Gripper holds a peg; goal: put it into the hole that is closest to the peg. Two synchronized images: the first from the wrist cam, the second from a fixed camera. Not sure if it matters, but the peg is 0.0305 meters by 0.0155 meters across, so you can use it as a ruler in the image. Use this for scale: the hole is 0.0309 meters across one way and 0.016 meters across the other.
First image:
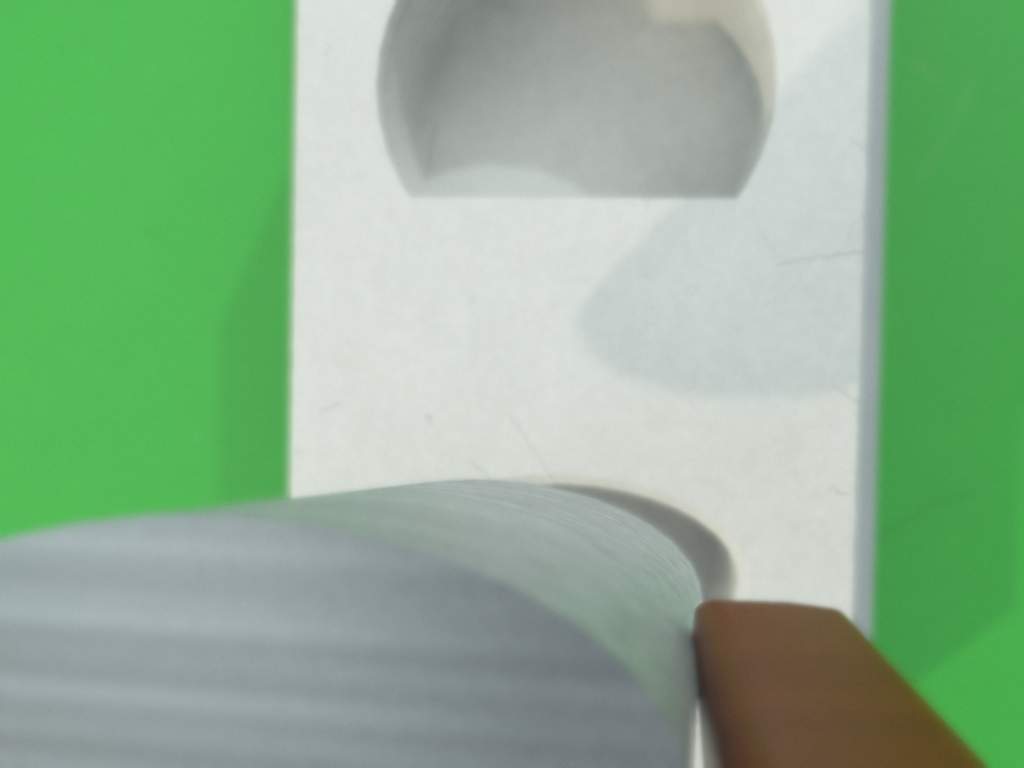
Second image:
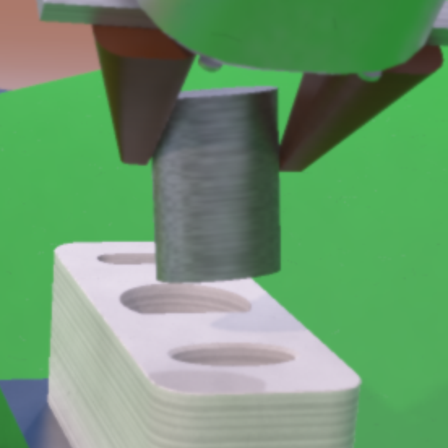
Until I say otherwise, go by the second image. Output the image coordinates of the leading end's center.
(218, 274)
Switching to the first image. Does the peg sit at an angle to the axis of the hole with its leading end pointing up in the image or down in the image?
Down
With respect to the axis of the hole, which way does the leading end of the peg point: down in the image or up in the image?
Down
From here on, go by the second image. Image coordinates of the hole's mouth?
(233, 354)
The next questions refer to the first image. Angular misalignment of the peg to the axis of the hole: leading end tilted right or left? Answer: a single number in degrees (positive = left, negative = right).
-5
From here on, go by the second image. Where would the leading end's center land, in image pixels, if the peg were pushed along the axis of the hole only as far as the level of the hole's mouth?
(212, 350)
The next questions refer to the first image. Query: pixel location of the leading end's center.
(485, 588)
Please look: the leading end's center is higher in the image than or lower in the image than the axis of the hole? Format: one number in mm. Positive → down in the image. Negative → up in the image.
-3
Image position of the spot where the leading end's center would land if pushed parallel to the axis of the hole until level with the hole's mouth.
(513, 541)
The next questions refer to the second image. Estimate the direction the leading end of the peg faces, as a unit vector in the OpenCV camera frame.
[0.07, 0.96, 0.26]
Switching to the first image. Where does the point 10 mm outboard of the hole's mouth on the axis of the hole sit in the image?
(554, 600)
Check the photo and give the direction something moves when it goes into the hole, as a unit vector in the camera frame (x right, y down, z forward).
[0.11, -0.03, 0.99]
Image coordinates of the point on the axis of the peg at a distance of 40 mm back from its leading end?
(253, 732)
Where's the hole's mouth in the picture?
(562, 575)
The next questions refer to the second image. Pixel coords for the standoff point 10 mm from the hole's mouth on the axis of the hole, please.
(236, 314)
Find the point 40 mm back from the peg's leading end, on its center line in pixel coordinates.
(214, 105)
